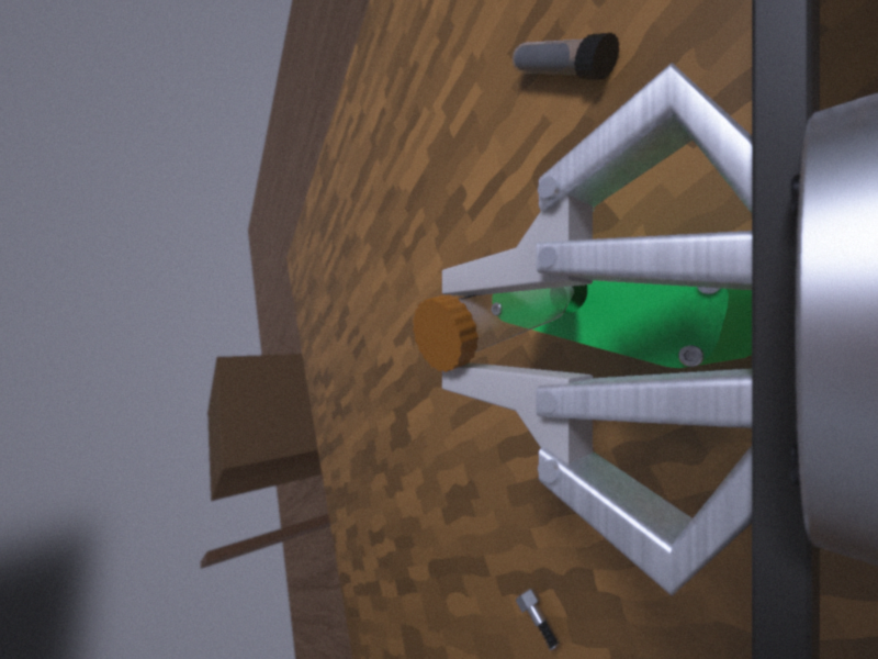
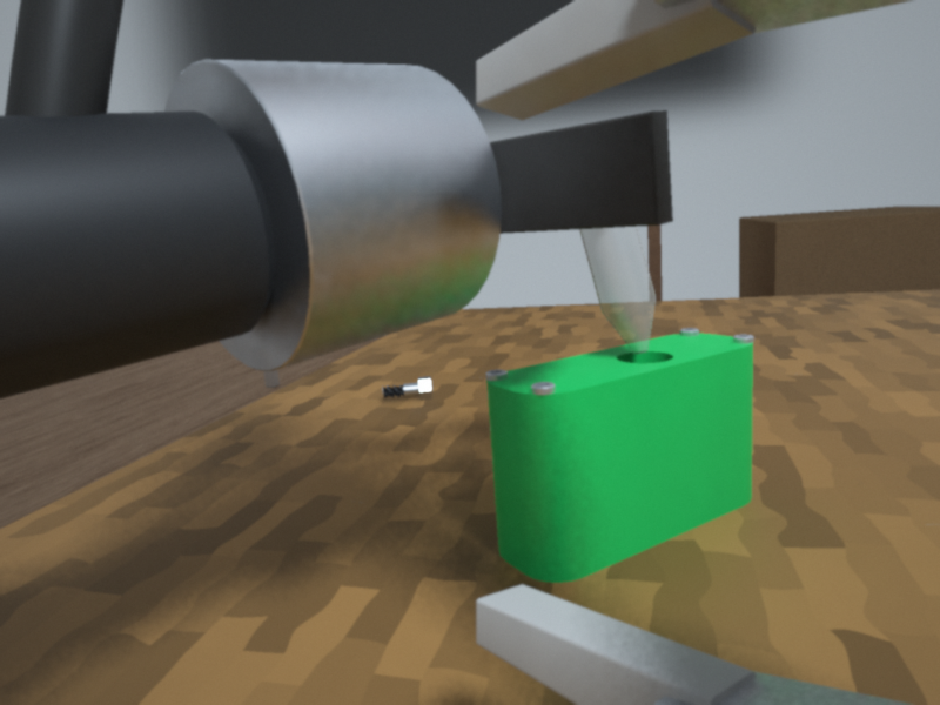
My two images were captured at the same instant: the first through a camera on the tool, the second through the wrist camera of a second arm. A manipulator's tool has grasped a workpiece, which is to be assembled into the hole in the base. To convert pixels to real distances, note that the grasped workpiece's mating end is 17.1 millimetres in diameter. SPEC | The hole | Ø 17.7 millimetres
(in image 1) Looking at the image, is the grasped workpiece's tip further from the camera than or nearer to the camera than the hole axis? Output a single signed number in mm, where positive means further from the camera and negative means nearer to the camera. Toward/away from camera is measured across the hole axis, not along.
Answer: -2

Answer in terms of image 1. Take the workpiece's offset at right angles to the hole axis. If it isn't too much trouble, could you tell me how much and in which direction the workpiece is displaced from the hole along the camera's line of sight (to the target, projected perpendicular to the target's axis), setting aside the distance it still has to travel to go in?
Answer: 2 mm toward the camera

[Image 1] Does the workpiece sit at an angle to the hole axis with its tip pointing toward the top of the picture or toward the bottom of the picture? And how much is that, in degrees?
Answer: 13.8° up

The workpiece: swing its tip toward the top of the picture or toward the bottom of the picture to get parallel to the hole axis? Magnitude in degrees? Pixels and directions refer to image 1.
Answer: 13.8° down

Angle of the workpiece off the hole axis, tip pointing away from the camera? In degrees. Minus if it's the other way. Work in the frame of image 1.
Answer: 4.5

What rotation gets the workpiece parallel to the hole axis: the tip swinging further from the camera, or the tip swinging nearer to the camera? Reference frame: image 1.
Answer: nearer
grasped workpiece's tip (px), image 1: (569, 290)
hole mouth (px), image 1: (568, 291)
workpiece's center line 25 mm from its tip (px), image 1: (531, 303)
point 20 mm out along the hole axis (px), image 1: (536, 288)
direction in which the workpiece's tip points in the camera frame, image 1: [0.76, -0.25, 0.60]
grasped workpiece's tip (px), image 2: (641, 352)
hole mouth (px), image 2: (644, 357)
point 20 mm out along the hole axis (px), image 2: (643, 294)
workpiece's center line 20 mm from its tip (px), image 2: (624, 291)
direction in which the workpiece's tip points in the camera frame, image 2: [0.27, 0.96, 0.04]
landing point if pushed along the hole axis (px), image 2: (641, 358)
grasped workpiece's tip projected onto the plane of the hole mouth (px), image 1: (572, 291)
